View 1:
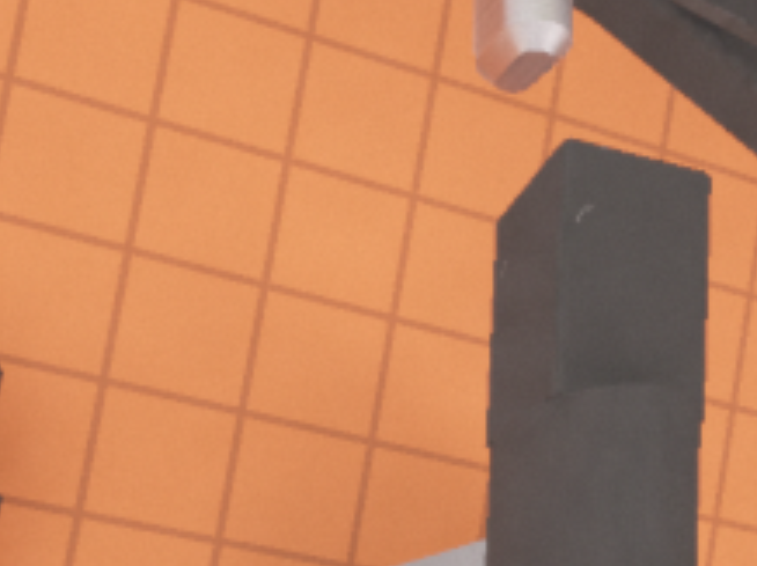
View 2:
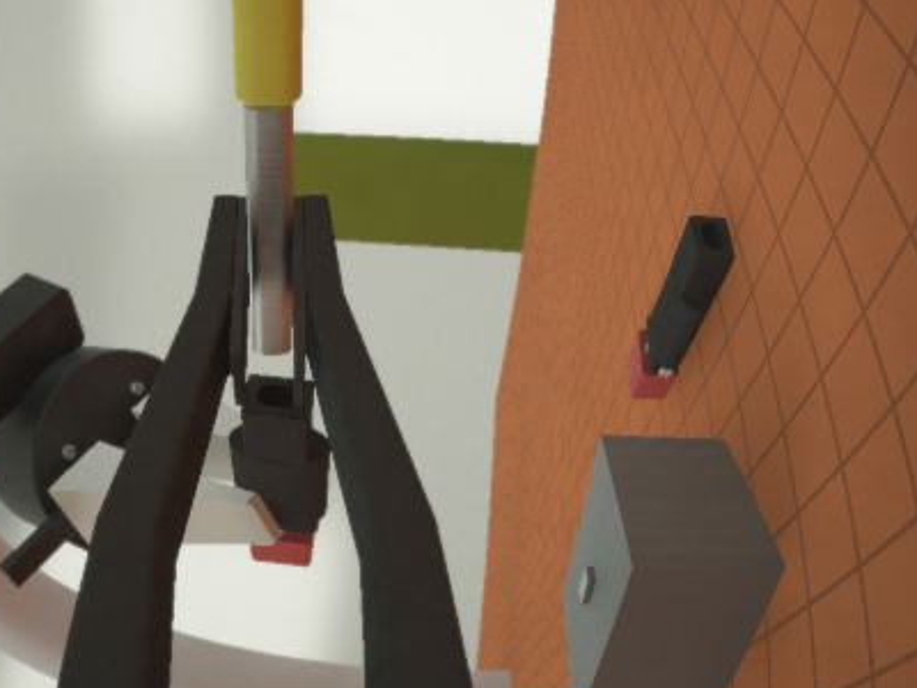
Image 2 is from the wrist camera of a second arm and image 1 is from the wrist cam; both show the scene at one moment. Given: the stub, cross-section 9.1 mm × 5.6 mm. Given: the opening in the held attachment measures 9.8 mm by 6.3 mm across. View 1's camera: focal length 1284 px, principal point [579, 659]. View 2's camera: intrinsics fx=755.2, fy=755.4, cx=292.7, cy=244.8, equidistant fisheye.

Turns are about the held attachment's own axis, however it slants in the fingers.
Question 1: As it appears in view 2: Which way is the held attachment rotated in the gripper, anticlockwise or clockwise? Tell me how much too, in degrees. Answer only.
anticlockwise, 26°
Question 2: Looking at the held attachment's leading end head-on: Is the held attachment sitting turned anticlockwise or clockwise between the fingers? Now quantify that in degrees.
anticlockwise, 26°
